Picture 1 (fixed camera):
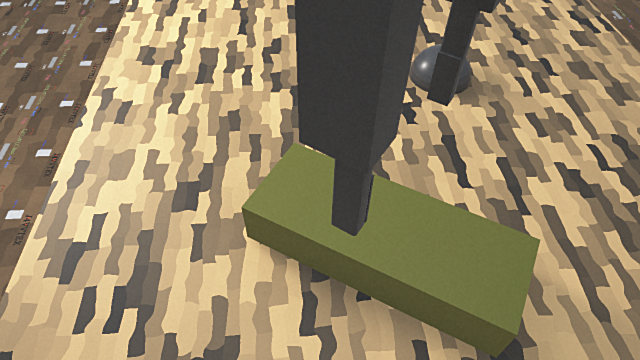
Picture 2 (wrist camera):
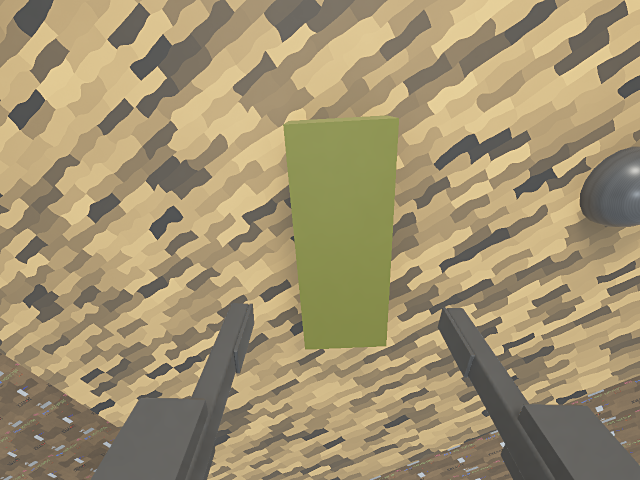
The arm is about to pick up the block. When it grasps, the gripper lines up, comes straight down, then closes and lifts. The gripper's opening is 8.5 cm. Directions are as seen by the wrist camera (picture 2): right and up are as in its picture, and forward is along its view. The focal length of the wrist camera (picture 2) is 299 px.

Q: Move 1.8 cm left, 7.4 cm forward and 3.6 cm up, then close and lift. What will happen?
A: A finger hits the block on the way in.

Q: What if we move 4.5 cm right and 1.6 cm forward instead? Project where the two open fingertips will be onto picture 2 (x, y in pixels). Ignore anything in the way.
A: [349, 305] and [514, 309]

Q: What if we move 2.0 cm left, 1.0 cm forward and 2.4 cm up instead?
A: [216, 259] and [390, 263]

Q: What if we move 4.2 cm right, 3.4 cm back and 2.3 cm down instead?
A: [355, 405] and [600, 409]

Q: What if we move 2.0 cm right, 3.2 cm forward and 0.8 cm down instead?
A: [301, 314] and [452, 317]

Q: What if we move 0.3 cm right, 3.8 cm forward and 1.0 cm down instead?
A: [273, 314] and [418, 317]

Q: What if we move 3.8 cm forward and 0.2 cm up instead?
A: [267, 294] and [412, 297]

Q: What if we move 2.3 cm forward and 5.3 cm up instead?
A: [263, 202] and [422, 206]
